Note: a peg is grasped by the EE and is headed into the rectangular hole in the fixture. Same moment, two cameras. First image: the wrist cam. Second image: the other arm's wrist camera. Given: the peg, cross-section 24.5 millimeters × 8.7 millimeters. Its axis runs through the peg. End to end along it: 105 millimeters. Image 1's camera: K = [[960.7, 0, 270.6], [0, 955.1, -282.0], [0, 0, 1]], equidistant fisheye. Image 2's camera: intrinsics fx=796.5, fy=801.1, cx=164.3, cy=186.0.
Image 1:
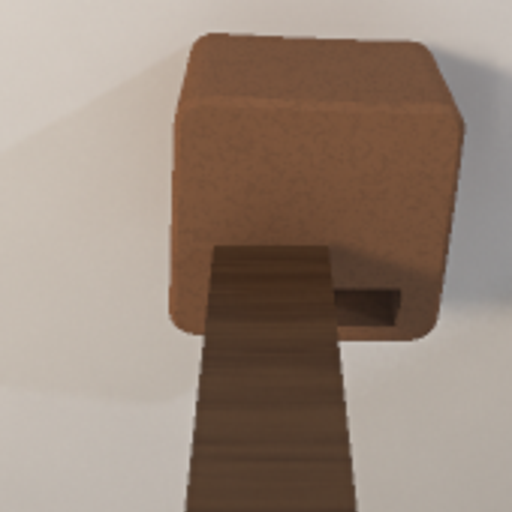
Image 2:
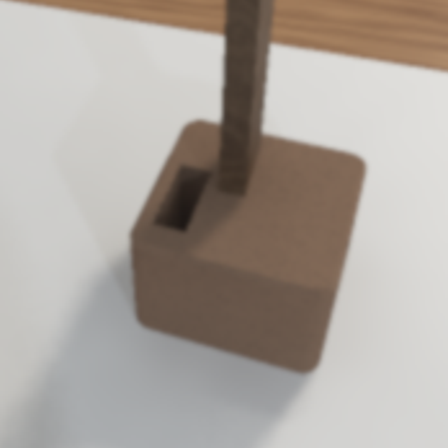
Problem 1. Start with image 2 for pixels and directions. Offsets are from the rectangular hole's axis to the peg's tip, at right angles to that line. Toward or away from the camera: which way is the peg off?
Away from the camera
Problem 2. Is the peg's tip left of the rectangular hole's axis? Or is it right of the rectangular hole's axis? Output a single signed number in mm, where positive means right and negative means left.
17.9
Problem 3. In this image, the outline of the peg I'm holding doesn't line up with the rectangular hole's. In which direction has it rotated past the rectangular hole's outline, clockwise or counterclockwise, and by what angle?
Counterclockwise, 3.2°.
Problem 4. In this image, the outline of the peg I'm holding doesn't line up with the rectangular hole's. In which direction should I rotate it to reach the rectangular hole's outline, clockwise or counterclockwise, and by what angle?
Clockwise, 3.2°.
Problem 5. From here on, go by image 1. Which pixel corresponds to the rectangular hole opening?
(339, 308)
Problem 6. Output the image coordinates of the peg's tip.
(271, 259)
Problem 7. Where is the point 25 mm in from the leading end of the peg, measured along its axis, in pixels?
(271, 324)
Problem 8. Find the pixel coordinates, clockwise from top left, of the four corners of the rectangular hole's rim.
(281, 288), (401, 290), (395, 326), (278, 325)
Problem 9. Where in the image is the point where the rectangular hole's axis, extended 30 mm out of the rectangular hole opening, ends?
(349, 389)
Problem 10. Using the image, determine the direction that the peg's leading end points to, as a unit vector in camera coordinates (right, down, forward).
[0.00, 0.00, 1.00]
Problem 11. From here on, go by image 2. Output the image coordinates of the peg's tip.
(240, 169)
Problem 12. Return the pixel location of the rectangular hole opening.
(182, 196)
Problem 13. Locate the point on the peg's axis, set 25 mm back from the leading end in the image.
(244, 109)
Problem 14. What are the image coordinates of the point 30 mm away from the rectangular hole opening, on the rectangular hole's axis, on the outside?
(182, 124)
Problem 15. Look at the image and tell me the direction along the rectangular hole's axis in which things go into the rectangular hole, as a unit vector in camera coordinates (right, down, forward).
[0.02, 0.69, 0.72]
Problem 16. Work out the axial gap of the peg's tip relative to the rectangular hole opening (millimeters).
1.2
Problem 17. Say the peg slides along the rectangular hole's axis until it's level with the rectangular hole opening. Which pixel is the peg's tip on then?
(239, 172)
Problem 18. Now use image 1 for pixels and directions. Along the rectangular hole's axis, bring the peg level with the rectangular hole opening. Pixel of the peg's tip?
(271, 256)
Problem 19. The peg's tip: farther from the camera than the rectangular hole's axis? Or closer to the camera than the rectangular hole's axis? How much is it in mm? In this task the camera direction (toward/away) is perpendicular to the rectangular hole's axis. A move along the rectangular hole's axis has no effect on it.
15.8 mm closer
